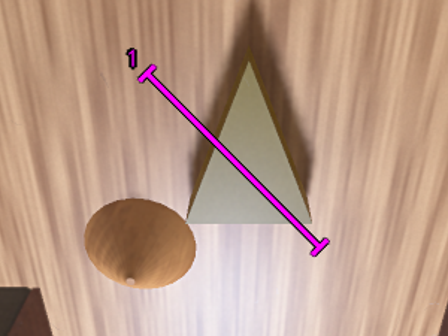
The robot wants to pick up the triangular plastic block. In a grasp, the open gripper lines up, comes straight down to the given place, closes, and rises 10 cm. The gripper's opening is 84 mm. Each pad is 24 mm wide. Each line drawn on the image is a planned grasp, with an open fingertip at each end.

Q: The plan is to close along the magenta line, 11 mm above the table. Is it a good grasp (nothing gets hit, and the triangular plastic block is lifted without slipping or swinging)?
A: Yes.
